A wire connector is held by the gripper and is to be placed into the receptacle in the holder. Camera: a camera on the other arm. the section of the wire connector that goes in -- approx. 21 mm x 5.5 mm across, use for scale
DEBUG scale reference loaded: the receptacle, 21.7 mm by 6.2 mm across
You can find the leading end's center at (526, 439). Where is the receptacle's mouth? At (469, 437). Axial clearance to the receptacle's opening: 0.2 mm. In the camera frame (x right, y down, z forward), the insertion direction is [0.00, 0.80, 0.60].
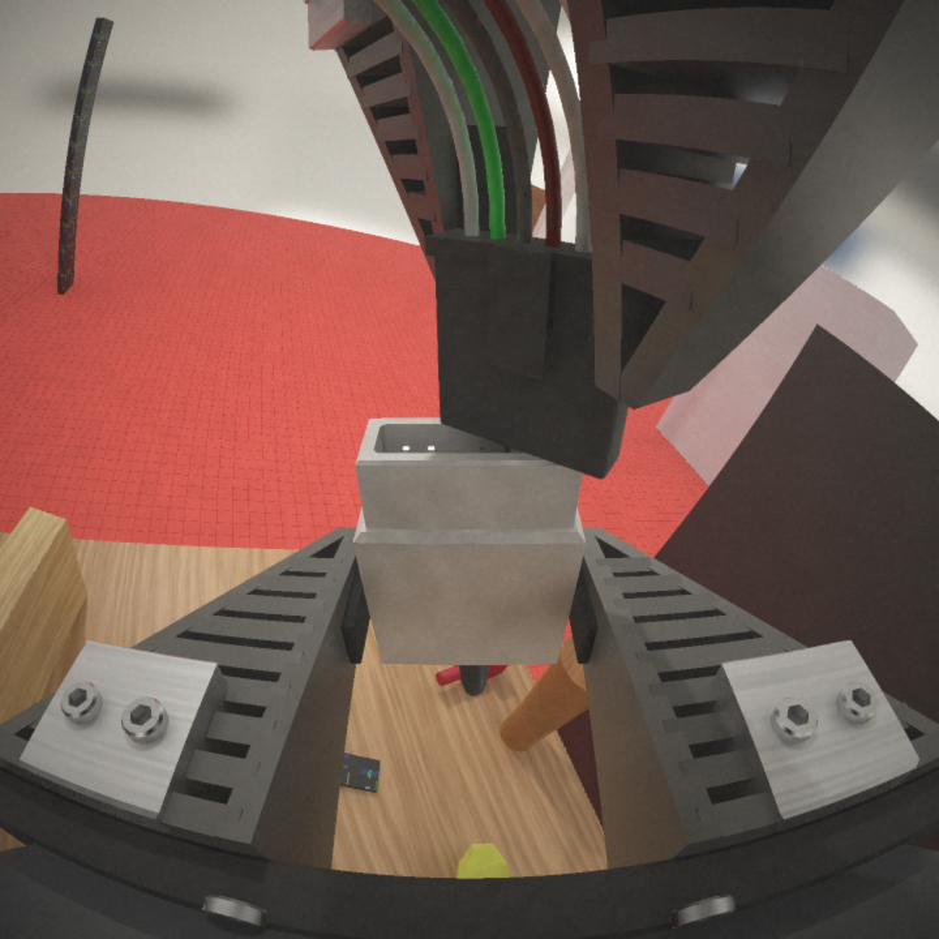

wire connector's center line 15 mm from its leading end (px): (535, 315)
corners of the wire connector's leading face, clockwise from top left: (438, 424), (463, 405), (619, 456), (603, 482)
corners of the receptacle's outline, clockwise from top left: (380, 424), (558, 424), (566, 453), (372, 453)
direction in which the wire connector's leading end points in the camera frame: [0.00, 0.80, 0.60]
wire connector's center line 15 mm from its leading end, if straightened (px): (535, 315)
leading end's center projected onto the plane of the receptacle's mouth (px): (526, 440)
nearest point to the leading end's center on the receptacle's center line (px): (469, 436)
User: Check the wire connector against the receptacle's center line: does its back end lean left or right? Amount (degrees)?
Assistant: 0°
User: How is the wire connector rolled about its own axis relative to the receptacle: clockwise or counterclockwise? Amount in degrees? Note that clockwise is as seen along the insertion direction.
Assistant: 33° clockwise
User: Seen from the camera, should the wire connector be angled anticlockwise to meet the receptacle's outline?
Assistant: Yes
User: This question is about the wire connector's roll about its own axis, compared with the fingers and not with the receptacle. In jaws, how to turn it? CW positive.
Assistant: +28°
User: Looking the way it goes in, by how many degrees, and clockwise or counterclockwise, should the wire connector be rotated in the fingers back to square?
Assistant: It should be rotated 28° clockwise back to square.
